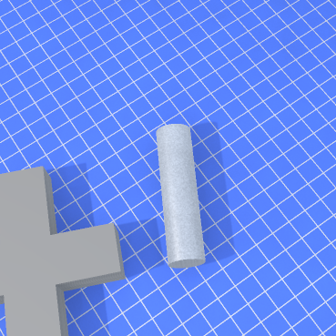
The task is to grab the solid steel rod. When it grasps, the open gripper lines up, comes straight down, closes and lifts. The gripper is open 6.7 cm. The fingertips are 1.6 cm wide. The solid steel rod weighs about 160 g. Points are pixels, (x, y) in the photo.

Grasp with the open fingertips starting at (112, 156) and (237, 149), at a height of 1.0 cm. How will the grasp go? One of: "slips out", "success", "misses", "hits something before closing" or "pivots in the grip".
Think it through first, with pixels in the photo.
Way in: clear.
The fingers overlap it by 0.9 cm from their tips.
Width at the pads: 1.9 cm
Once gripped, the pads press on it about 5° from head-on.
Weight: about 160 g
Center of mass: (179, 194), 2.3 cm horizontally from the middle of where it's gripped
The pads can hold that.
Answer: success
